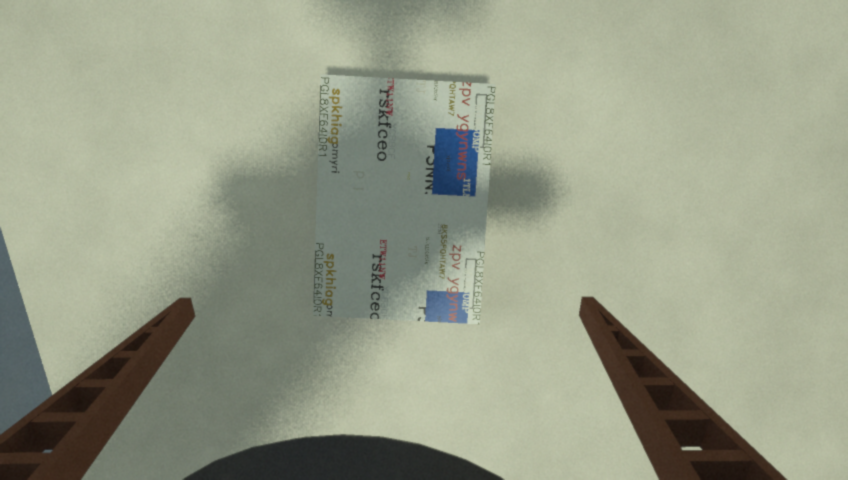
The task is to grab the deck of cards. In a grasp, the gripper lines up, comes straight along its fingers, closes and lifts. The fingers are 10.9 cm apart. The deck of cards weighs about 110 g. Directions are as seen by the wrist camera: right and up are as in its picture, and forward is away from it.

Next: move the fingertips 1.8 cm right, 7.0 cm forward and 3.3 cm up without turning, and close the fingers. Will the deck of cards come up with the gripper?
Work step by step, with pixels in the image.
Open fingertips: (313, 207) and (569, 207)
Their height above the table: 1.1 cm
Way in: clear.
The fingers overlap it by 1.1 cm from their tips.
Width at the pads: 6.9 cm
Once gripped, the pads press on it head-on.
Weight: about 110 g
Center of mass: (403, 202)
The pads can hold that.
Answer: Yes.

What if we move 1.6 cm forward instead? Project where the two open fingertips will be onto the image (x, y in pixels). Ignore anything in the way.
(217, 300) and (563, 299)

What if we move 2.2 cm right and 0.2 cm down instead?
(271, 314) and (657, 313)

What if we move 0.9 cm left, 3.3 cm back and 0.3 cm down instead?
(81, 341) and (589, 339)

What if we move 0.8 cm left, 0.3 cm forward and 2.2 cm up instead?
(170, 229) and (548, 228)
